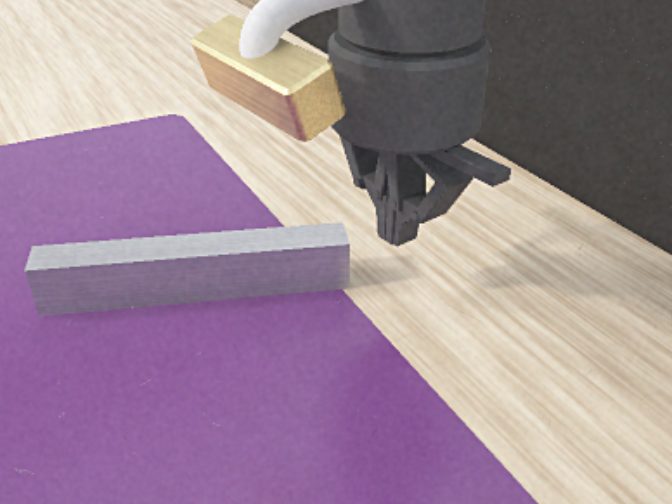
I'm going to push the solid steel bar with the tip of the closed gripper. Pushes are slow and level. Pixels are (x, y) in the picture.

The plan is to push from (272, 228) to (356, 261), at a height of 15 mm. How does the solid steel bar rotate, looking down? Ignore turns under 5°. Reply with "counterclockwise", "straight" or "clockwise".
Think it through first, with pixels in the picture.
In the picture, it goes mostly right.
The center of mass is at (195, 267).
The push's line passes above the center of mass.
Pushing right, above the center of mass, turns it clockwise.
Answer: clockwise
